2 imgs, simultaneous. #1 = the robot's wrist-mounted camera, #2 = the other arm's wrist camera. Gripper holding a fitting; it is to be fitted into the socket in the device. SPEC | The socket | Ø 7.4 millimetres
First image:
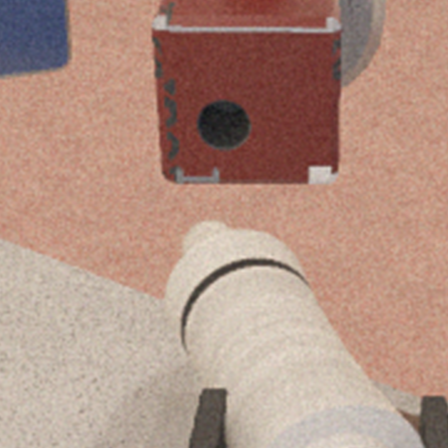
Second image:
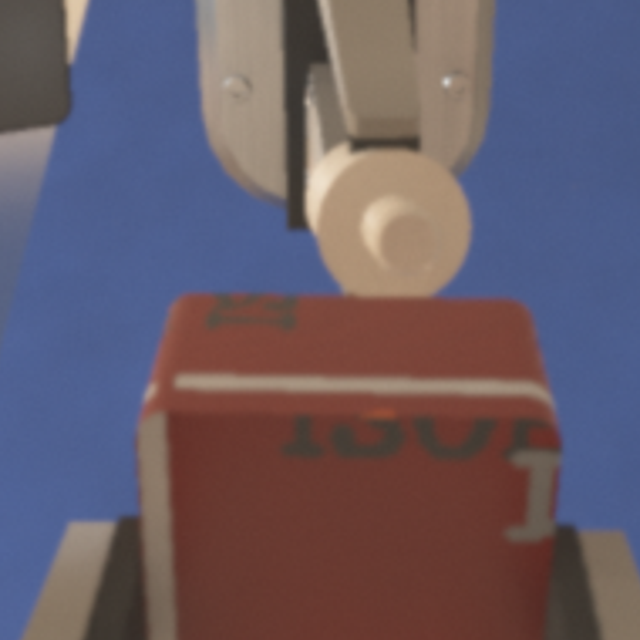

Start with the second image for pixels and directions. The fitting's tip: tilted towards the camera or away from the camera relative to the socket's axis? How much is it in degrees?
Towards, 16 degrees
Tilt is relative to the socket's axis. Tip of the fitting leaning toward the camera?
Yes
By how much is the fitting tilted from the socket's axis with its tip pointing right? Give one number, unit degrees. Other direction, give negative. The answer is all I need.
+5
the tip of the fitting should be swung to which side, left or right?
left
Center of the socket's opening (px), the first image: (223, 125)
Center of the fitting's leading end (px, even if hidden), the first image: (207, 241)
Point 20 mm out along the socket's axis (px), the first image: (214, 183)
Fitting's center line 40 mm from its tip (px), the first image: (299, 415)
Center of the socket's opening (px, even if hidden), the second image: (390, 409)
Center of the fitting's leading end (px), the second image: (408, 243)
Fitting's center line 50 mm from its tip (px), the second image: (369, 202)
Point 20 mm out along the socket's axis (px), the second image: (386, 298)
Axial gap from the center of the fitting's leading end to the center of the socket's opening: 32.1 mm
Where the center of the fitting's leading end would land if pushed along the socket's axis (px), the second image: (419, 407)
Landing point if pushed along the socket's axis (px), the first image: (223, 139)
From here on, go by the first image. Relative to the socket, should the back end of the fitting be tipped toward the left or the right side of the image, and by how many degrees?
Toward the left side, 15 degrees
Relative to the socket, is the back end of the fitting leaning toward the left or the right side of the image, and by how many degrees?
Toward the right side, 15 degrees
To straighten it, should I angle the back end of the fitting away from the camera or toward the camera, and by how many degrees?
Away from the camera, 7 degrees
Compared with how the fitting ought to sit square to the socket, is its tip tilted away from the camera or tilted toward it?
Away from the camera
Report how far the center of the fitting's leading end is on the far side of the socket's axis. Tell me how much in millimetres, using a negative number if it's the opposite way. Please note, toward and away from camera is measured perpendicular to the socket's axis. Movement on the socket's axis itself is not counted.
+2.2
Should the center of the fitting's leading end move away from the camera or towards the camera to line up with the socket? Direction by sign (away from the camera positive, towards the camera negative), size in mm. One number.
-2.2
